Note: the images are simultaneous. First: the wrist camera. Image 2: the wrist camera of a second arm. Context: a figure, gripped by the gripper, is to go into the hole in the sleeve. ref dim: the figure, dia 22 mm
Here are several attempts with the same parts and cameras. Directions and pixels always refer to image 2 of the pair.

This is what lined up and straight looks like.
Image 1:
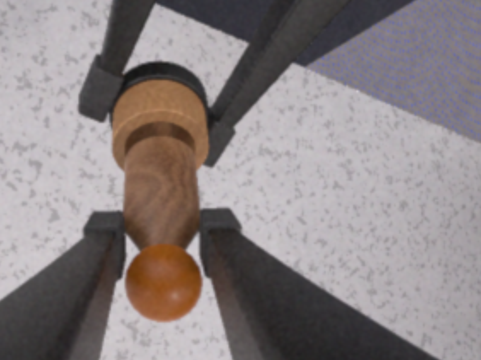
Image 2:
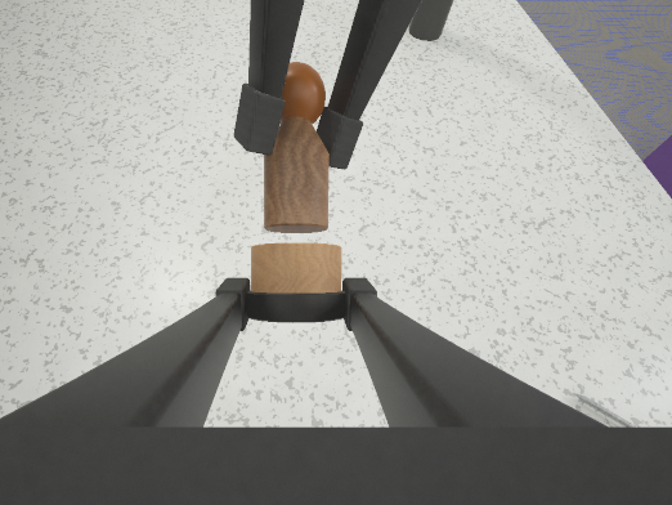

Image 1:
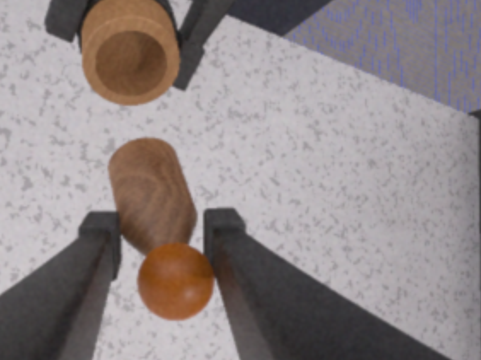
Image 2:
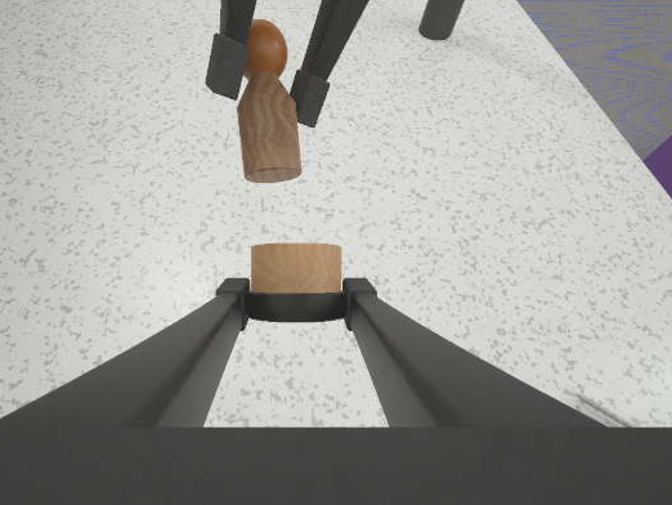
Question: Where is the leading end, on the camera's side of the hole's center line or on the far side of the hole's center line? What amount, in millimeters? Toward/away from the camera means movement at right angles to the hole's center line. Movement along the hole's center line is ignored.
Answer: 14.6 mm to the far side
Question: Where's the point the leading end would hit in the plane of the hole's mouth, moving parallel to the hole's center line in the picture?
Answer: [273, 250]
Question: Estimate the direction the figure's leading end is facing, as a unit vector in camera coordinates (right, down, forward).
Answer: [0.10, 0.99, 0.11]
